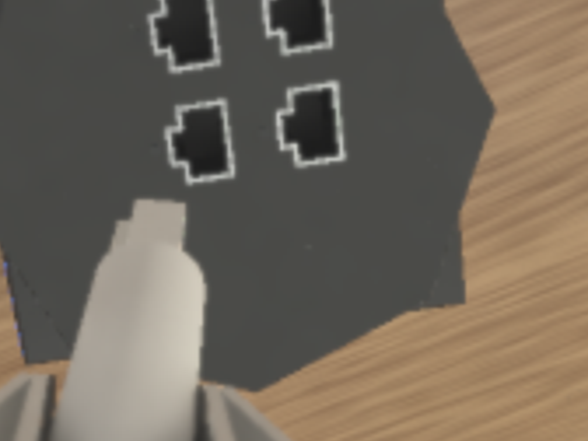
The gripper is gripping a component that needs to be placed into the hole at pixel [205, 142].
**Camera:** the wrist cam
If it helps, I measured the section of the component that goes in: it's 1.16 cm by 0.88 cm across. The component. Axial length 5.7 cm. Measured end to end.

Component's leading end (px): [158, 240]
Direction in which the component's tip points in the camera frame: [0.13, -0.42, 0.90]
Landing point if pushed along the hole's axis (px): [153, 171]

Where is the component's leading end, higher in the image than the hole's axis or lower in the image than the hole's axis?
Lower

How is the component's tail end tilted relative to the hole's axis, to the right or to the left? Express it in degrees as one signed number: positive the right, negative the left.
-5.3

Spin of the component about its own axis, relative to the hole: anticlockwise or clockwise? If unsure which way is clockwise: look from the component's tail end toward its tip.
Clockwise

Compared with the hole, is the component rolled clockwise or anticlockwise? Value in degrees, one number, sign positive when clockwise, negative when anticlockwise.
12.8

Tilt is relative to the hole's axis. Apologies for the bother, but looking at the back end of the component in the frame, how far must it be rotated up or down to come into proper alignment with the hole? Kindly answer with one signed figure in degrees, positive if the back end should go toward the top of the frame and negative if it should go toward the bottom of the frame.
+7.6°

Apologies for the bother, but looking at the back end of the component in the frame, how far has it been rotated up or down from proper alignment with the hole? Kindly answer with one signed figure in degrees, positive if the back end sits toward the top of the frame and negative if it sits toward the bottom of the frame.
-7.6°
